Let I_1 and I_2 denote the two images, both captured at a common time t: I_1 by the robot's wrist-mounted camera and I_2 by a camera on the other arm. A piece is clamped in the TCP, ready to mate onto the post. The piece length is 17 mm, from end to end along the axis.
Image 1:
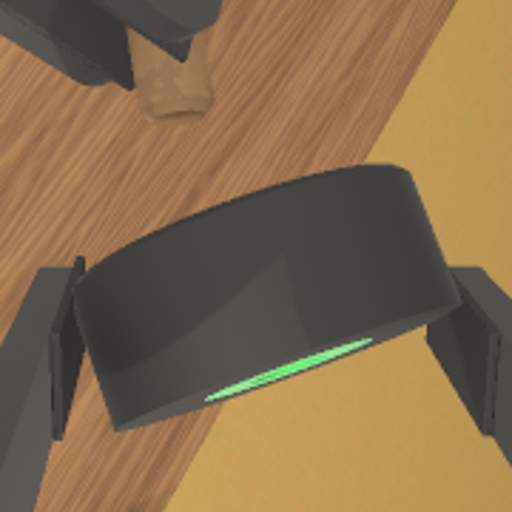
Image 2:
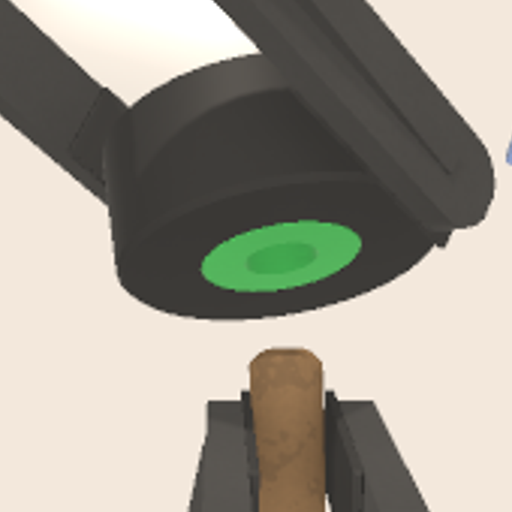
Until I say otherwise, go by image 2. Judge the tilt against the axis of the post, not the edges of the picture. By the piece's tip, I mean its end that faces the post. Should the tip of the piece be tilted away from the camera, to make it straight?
Yes

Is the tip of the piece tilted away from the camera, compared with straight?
No

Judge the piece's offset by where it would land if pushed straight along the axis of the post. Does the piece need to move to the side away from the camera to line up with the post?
No

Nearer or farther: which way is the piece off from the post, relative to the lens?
Farther

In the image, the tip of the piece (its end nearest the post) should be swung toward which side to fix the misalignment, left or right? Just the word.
left

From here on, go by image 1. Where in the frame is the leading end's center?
(239, 234)

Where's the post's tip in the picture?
(179, 118)

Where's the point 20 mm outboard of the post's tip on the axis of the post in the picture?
(206, 289)

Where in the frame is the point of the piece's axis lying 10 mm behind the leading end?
(268, 314)

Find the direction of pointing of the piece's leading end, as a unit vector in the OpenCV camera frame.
[-0.34, -0.93, 0.16]

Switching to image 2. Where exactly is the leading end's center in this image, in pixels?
(281, 259)

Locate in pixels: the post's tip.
(285, 353)

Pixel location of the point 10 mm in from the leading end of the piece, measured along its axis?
(269, 189)

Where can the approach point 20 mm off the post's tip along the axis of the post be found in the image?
(283, 194)

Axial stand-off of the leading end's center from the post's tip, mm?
14 mm

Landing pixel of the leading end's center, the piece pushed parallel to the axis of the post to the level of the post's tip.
(282, 364)

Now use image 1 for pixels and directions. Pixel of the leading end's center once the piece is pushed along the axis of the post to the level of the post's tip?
(220, 122)

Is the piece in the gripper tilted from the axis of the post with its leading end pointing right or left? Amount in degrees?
10° left
